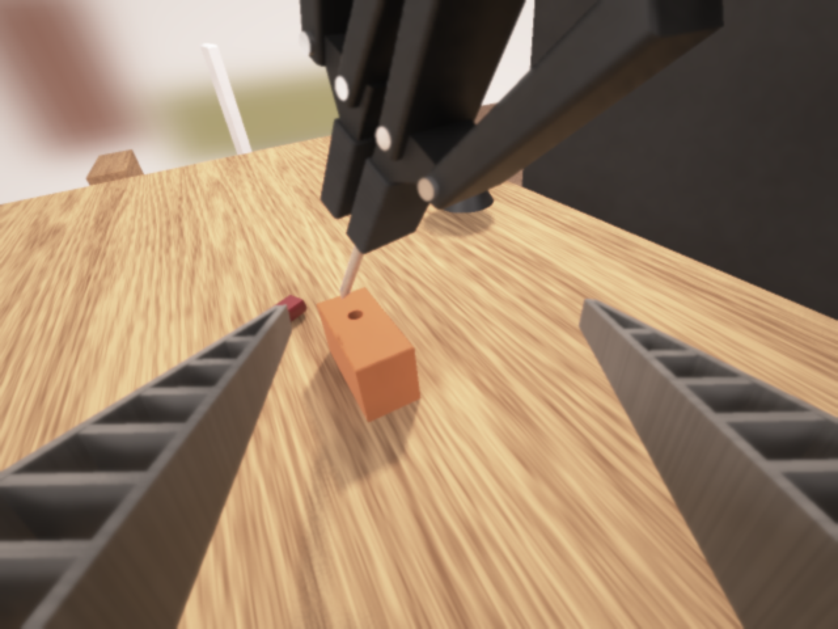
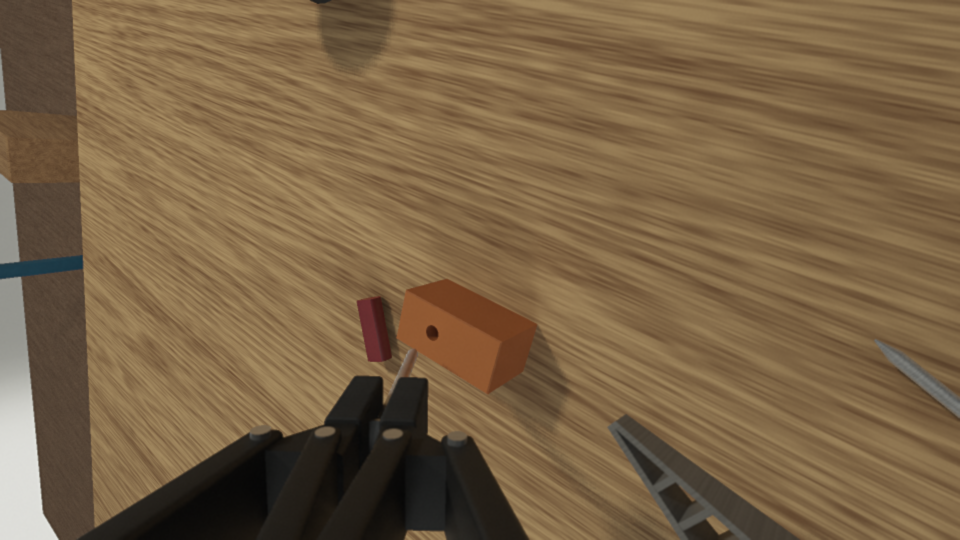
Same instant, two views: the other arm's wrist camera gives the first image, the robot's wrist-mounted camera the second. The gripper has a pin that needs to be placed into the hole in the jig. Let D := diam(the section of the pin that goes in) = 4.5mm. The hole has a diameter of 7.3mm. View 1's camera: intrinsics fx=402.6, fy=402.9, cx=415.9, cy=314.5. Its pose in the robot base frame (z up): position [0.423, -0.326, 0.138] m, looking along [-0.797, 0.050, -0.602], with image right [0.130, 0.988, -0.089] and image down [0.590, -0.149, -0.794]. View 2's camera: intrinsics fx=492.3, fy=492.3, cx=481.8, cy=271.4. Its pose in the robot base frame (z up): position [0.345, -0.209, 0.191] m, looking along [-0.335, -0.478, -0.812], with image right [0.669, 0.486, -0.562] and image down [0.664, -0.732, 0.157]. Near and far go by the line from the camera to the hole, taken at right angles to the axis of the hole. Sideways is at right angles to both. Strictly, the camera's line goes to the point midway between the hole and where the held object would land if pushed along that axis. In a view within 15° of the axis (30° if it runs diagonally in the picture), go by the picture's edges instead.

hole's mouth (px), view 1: (355, 314)
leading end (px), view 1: (342, 298)
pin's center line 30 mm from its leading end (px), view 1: (355, 259)
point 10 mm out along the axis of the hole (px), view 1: (351, 296)
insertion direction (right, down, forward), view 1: [0.09, 0.79, 0.60]
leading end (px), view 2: (414, 348)
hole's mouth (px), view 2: (432, 333)
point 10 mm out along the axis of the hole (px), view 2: (417, 339)
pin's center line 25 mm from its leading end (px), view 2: (405, 370)
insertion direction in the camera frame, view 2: [0.56, -0.16, 0.81]
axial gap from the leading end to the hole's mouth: 10.9 mm
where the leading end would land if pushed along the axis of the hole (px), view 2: (431, 342)
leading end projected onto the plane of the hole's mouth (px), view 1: (347, 318)
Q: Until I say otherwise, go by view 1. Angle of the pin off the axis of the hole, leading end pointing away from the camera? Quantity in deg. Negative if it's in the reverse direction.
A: 30
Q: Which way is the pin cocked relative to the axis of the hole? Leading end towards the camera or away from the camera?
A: away
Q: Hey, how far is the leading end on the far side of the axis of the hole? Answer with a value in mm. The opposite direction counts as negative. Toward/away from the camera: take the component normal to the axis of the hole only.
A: -1.6
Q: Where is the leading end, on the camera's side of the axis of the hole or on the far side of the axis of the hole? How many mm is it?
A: camera's side, 1.6 mm
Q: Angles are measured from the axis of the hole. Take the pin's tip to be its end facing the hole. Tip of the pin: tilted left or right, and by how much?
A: Left by 16°
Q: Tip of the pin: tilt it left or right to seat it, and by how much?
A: Right by 16°
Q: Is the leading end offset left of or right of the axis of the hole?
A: left
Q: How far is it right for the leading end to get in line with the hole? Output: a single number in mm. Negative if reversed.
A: 4.0
